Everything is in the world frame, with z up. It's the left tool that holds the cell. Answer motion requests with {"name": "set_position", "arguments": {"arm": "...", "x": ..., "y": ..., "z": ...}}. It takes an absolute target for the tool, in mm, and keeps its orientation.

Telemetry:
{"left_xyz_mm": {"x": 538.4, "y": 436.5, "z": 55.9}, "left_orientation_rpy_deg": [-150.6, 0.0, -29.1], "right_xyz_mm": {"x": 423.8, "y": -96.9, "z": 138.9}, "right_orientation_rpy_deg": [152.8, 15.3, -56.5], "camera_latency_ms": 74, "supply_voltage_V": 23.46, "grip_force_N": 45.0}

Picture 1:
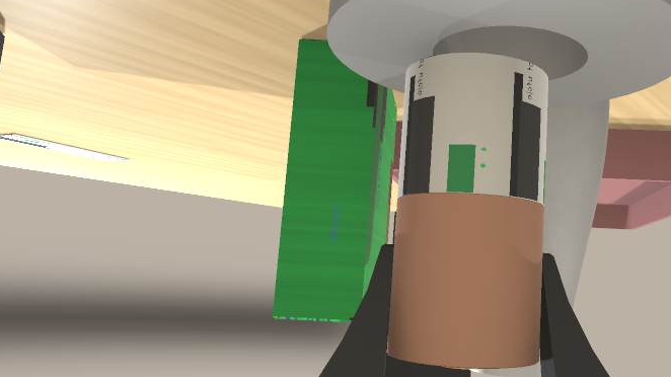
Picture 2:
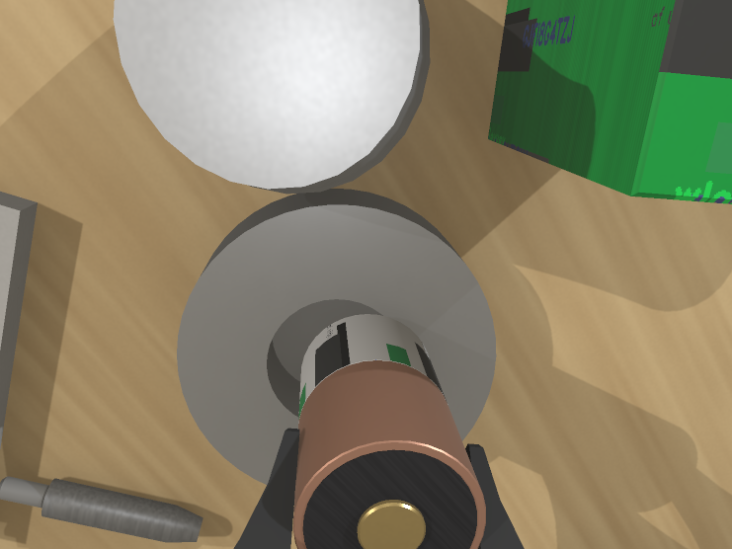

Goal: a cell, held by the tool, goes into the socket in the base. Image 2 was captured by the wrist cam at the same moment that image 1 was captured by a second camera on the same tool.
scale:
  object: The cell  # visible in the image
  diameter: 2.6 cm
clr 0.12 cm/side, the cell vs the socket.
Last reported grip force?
45.0 N

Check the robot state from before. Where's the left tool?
{"x": 538.4, "y": 436.5, "z": 55.9}
